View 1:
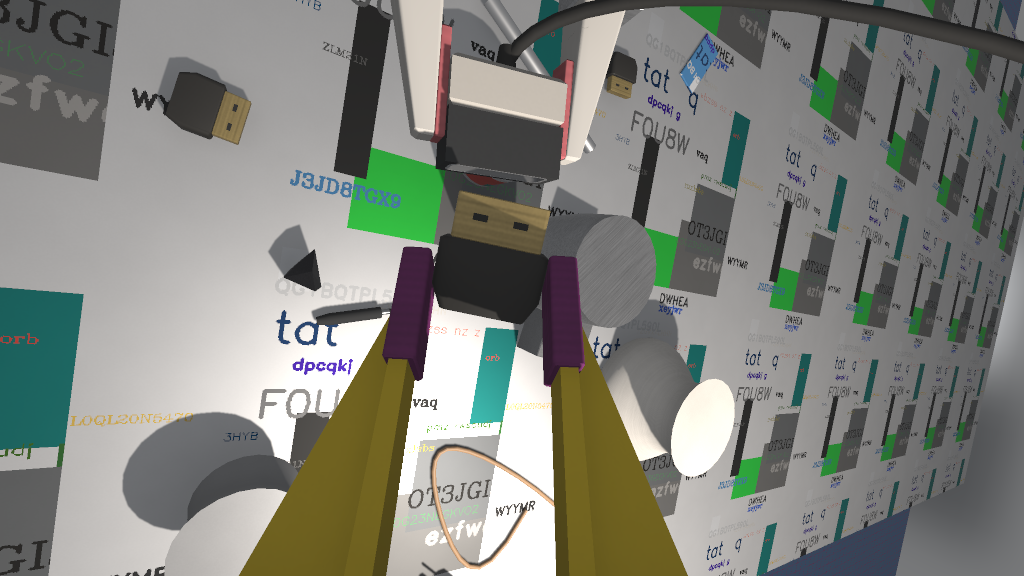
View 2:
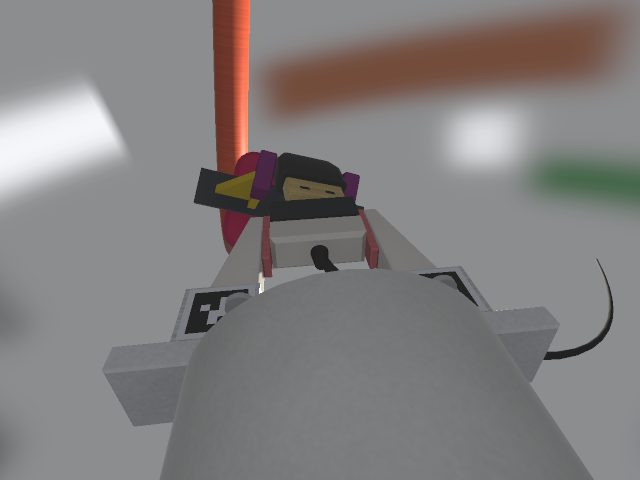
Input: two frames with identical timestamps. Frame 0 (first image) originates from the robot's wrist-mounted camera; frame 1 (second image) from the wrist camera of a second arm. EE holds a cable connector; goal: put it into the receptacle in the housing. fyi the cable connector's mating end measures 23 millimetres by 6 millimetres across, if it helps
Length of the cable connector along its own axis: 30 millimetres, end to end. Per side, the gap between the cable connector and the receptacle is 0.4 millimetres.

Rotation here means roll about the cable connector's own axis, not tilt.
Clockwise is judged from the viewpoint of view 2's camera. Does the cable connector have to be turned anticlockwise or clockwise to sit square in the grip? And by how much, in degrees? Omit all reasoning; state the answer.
anticlockwise, 1 deg
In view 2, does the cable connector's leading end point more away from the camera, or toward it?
toward
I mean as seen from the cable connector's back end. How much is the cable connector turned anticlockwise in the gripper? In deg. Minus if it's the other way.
1
